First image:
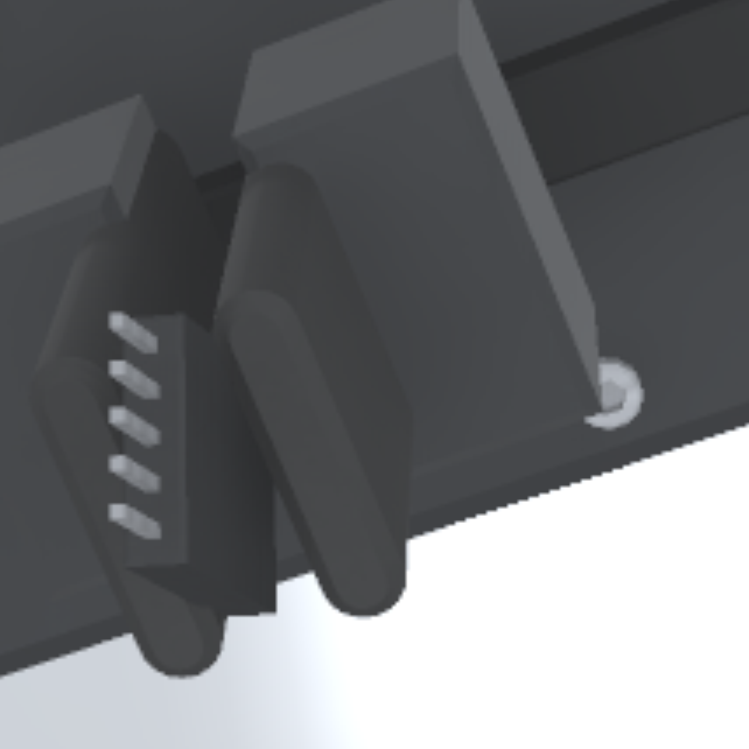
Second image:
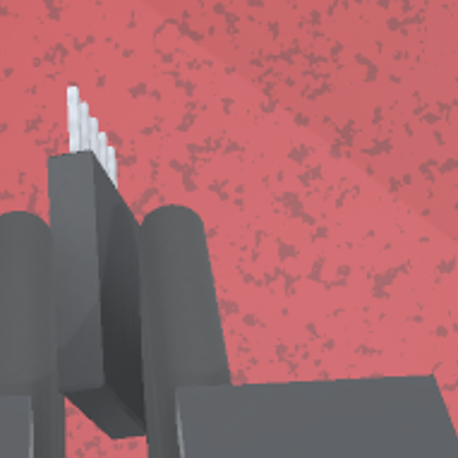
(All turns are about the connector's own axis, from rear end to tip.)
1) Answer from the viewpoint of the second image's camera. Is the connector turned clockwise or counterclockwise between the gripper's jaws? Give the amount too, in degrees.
counterclockwise, 15.4 degrees
